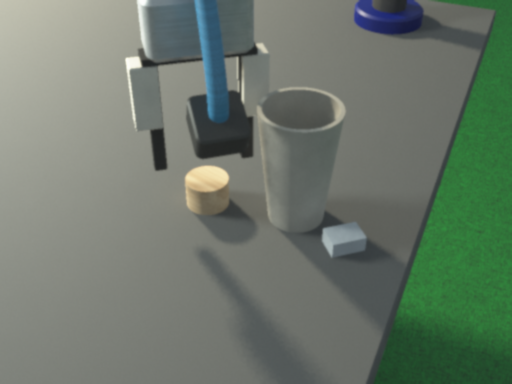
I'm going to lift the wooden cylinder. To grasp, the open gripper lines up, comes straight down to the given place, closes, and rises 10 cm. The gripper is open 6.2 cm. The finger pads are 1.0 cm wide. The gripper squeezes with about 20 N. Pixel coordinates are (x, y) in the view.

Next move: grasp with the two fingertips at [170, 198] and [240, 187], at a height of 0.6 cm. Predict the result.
It's held firmly, and lifts cleanly.
